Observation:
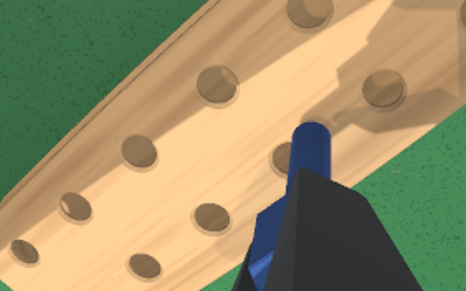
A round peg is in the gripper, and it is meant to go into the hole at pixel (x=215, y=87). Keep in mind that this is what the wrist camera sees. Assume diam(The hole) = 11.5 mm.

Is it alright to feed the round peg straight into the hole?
Not yet. Move the round peg 29 mm left and 7 mm towards the camera. Then push it straight in.
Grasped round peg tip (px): [311, 138]
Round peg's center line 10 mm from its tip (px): [310, 157]
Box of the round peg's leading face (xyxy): [291, 121, 331, 155]
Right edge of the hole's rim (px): [235, 91]
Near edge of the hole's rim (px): [219, 68]
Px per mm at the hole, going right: 3.5
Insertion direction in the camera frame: [0.00, -0.35, 0.94]
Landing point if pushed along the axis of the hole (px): [312, 130]
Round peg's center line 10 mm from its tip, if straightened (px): [310, 157]
